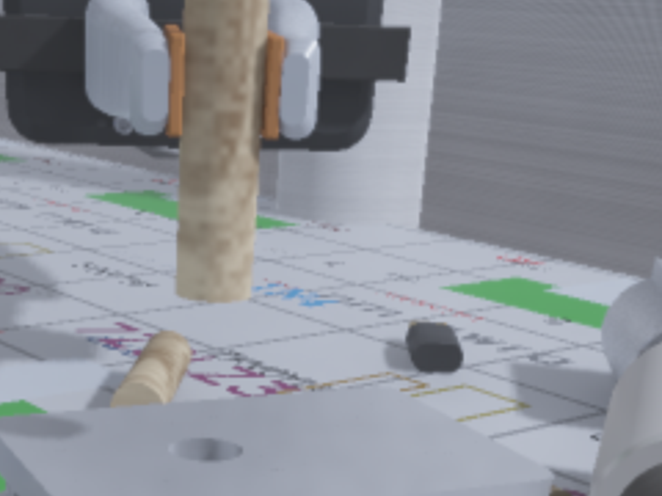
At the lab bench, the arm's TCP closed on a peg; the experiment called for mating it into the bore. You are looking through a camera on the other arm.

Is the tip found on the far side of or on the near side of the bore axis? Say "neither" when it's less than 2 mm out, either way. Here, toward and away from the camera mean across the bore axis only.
neither
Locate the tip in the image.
[213, 294]
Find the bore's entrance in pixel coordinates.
[206, 449]
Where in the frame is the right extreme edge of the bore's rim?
[243, 450]
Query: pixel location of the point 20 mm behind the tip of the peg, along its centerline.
[218, 173]
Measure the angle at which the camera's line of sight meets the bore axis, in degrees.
72
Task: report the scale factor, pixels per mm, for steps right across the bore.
5.2
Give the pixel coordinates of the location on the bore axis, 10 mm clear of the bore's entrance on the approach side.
[208, 397]
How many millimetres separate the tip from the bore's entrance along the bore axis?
28.6 mm
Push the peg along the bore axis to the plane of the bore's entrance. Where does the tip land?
[206, 449]
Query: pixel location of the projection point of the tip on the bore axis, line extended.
[213, 294]
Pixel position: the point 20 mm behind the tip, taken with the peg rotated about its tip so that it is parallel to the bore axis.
[218, 173]
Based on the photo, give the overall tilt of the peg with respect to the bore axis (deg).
0
